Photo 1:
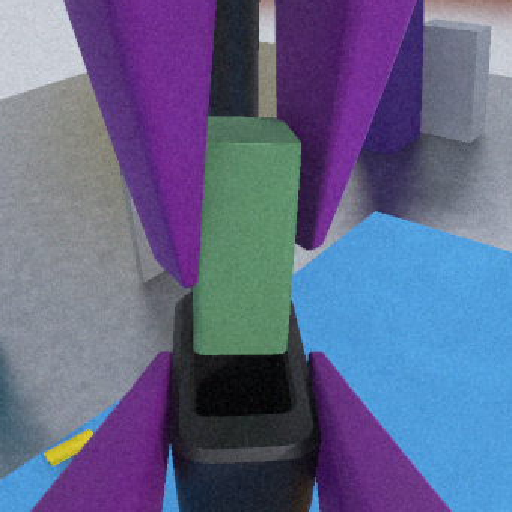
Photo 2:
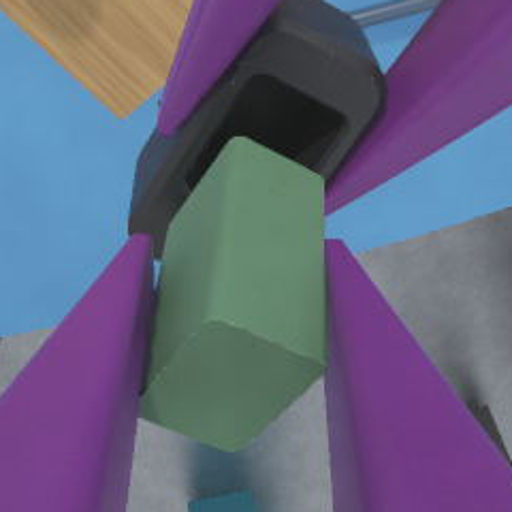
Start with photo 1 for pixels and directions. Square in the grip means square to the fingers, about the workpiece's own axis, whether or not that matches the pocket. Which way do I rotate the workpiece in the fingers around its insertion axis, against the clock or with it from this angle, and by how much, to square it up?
Against the clock, 29°

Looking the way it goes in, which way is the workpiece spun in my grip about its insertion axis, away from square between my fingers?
Clockwise

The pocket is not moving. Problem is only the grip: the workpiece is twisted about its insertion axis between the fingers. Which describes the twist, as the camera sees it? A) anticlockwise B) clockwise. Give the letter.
B

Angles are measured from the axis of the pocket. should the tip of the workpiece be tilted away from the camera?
yes

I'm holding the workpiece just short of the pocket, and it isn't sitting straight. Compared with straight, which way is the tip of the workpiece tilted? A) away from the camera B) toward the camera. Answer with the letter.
B

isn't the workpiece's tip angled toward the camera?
yes

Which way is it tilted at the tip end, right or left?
left

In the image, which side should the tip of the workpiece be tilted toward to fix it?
Right

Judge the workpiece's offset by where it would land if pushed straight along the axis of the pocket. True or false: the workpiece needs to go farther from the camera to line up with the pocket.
False

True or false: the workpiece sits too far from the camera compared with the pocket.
True

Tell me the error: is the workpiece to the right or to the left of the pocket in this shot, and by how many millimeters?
To the left, 0.8 millimeters

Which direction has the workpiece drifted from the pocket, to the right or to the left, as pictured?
It has drifted to the left.

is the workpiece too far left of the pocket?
yes
